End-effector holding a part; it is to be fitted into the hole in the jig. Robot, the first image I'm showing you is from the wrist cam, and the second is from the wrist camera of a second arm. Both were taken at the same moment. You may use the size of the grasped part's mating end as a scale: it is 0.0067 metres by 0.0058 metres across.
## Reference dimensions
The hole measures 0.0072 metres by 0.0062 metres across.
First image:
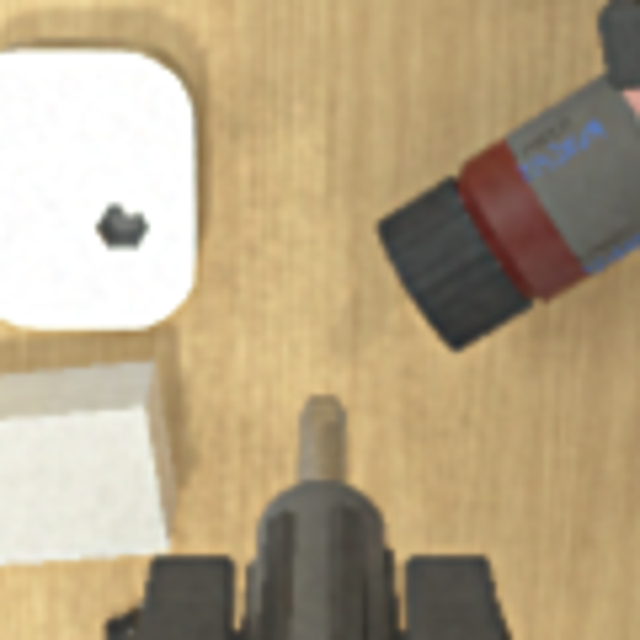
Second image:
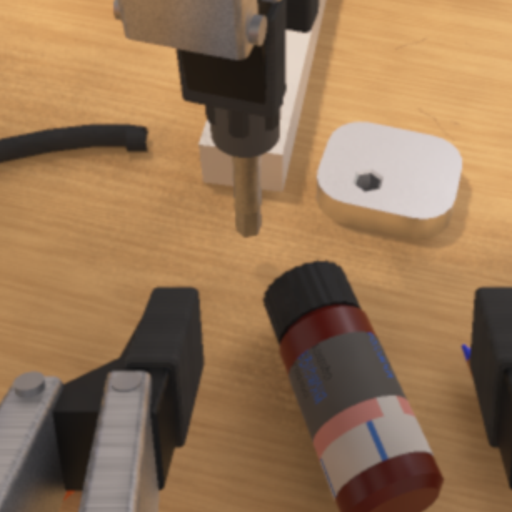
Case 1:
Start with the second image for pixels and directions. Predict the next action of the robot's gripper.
Move the part 31 mm right and 21 mm farther from the camera. Then slide it straight in.
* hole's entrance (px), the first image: [122, 228]
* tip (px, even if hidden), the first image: [323, 412]
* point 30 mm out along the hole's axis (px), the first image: [92, 313]
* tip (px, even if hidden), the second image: [248, 228]
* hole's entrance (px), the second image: [368, 180]
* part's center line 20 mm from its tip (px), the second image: [247, 177]
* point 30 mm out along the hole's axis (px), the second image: [376, 101]
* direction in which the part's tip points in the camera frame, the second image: [-0.06, 0.68, 0.74]
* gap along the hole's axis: 4 mm
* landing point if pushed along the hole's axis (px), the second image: [249, 237]
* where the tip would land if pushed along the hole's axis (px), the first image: [323, 401]
